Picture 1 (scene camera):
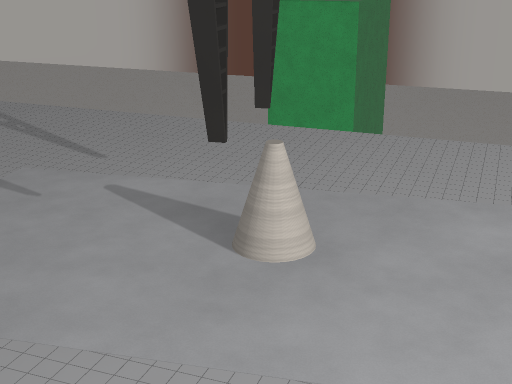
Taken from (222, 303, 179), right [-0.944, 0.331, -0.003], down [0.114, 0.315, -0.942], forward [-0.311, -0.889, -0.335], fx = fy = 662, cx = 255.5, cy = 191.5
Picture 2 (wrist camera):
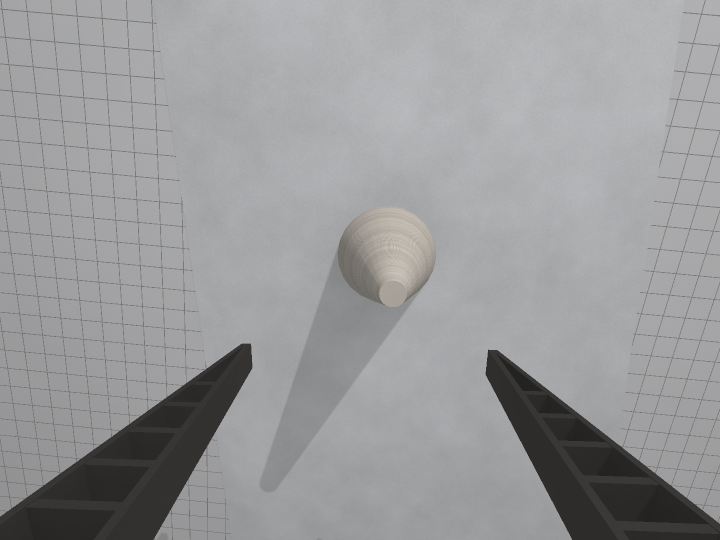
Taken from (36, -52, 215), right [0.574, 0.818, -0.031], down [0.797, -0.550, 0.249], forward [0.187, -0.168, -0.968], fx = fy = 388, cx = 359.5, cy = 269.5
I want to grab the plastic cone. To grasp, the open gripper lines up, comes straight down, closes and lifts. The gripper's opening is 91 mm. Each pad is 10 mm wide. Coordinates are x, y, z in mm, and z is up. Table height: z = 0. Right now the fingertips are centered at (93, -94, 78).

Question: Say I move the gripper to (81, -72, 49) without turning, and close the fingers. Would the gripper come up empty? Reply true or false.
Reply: false

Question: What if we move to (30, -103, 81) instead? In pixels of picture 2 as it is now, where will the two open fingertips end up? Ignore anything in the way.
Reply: (118, 240) and (373, 245)

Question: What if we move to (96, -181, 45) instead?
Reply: (143, 417) and (320, 423)

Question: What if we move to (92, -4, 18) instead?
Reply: (424, 207) and (608, 210)

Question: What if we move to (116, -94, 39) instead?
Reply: (304, 354) and (488, 359)

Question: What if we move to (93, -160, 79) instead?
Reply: (128, 437) and (346, 445)

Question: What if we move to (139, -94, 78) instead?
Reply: (319, 440) and (542, 447)

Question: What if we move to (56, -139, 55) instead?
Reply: (138, 320) and (339, 325)

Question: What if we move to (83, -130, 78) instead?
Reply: (167, 383) and (394, 390)
